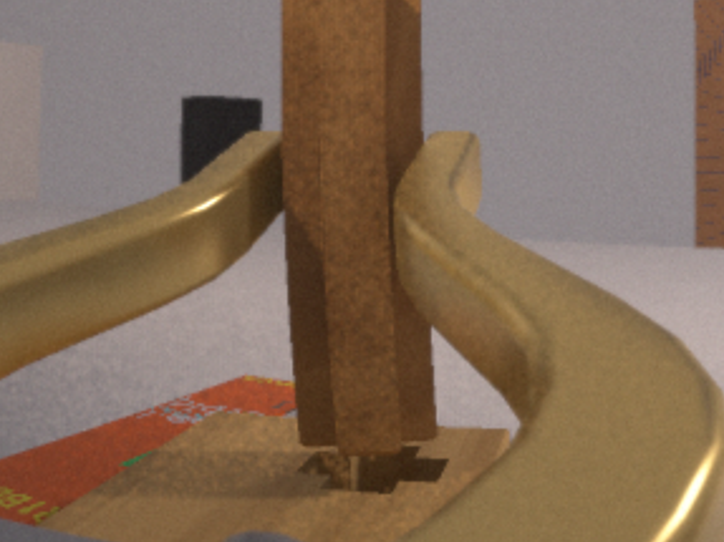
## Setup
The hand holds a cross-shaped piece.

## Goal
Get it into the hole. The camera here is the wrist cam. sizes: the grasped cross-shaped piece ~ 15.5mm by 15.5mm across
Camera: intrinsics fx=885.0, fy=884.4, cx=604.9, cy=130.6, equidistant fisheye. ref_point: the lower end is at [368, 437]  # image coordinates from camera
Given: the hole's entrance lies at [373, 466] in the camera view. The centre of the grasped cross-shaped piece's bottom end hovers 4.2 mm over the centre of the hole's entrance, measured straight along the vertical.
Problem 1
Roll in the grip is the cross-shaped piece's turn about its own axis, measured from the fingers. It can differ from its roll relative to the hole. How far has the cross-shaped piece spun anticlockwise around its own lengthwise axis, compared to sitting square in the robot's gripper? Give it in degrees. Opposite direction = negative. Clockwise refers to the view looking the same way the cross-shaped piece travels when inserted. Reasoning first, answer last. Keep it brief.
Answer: Across its lower end, its midline runs from [306, 440] to [429, 433]
Square in the fingers, that would run from [310, 435] to [428, 438]
So it's rolled about 17° anticlockwise
Final answer: 17

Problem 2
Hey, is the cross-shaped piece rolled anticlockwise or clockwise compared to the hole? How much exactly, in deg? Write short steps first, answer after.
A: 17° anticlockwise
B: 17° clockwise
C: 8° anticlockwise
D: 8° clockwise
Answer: Across its lower end, its midline runs from [306, 440] to [429, 433]
Matched to the hole, that would run from [310, 435] to [428, 438]
So it's rolled about 17° anticlockwise
Final answer: A

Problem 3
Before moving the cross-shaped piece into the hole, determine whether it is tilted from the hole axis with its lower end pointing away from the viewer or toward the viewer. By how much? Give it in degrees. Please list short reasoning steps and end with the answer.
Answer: If it were straight, the cross-shaped piece would be seen about 72° from end-on
It's seen about 74° from end-on
Its upper end leans 74 - 72 = 2° away from the viewer, so its lower end points toward the viewer
Final answer: 2° toward

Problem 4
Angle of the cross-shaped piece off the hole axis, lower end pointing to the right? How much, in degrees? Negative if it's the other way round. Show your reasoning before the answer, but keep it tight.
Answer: Lower end at [368, 437]
30 mm back along its center line: [353, 176]
If it were straight, that would be at [361, 176]
The difference has a component of 7.9 px to the left
At about 8.88 px/mm, that's 7.9 / 8.88 = 0.9 mm
Its upper end leans asin(0.9 / 30) = 2° that way, so its lower end points to the right
Final answer: 2
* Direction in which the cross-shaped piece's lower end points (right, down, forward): [0.04, 1.00, -0.05]
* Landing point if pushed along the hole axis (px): [370, 471]
